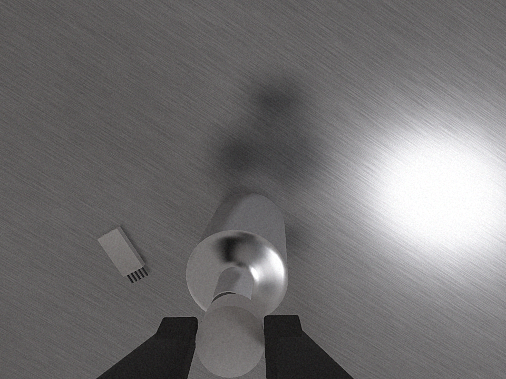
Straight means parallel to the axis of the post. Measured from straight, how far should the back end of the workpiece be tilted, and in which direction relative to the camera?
21°, away from the camera
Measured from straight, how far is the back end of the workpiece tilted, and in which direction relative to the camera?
21°, toward the camera
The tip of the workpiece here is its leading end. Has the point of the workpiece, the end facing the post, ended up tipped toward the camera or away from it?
Away from it
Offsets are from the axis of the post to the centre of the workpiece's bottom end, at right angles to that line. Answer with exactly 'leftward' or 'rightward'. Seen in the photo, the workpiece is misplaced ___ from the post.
rightward
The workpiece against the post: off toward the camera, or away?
away
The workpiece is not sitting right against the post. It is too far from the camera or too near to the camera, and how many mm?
Too far from the camera, by 2.6 mm.
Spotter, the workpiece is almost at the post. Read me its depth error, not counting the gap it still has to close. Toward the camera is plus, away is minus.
-2.6 mm
